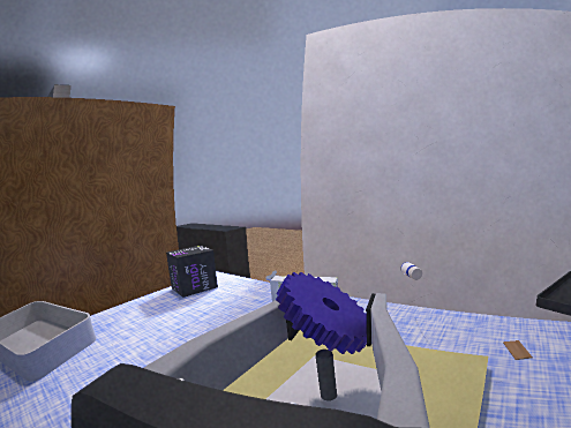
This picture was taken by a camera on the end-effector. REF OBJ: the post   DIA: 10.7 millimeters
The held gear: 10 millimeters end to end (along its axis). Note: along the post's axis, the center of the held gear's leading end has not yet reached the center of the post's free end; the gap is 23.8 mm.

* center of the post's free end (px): x=324, y=352

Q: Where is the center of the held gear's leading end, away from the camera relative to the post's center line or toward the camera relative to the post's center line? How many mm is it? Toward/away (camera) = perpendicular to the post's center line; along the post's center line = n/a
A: toward, 0.9 mm
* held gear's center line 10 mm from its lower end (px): x=330, y=304
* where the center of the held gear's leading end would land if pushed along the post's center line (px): x=325, y=353

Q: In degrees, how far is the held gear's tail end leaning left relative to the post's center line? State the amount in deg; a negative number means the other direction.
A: -33

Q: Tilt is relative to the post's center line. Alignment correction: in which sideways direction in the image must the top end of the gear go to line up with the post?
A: Left
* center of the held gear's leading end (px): x=322, y=317
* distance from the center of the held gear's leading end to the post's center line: 1.2 mm
